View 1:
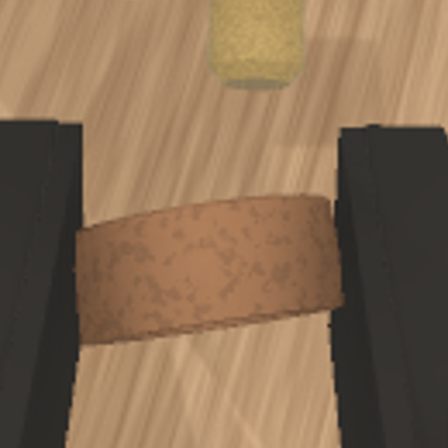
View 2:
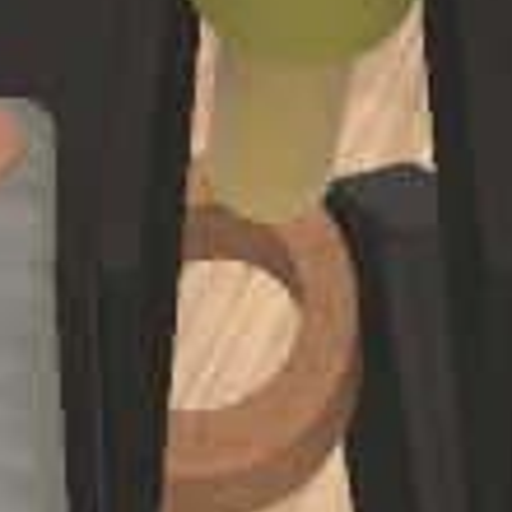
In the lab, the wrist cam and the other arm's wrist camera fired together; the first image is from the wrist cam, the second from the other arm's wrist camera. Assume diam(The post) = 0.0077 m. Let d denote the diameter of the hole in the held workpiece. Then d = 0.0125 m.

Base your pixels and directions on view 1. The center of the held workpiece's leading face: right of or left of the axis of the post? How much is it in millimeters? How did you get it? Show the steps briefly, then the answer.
Leading end at (202, 217), post at (255, 84)
Gap along the axis ≈ 10.2 mm
Pushed straight on, it lands at (205, 78)
Its miss has a component of 50.3 px left
Scale that way ≈ 12.93 px/mm
Offset = 50.3 / 12.93 = 3.9 mm
Answer: left, 3.9 mm

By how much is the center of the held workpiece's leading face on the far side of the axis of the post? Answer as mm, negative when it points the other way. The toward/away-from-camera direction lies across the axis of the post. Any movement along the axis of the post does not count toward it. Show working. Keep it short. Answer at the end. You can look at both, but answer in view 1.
View 1: leading end at (202, 217), post at (255, 84)
View 2: leading end at (201, 302), post at (268, 170)
Let g be the gap along the axis, d the offset away from view 1's camera, and s the offset to the right in view 1
s ≈ -3.9 mm
In view 1 it looks 9.6 mm out along the axis: 0.98 g + 0.18 d = 9.6
In view 2 it looks 8.0 mm out along the axis: 0.5 g - 0.8 d - 0.34 s = 8.0
Solving: g = 10.2 mm, d = -2.0 mm
Answer: -2.0

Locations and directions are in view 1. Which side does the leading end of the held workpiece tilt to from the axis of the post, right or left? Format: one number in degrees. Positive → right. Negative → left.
-9
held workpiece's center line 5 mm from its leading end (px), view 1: (210, 288)
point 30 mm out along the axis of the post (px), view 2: (232, 403)
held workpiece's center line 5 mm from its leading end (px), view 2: (208, 339)
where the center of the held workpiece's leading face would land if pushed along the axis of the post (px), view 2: (212, 215)
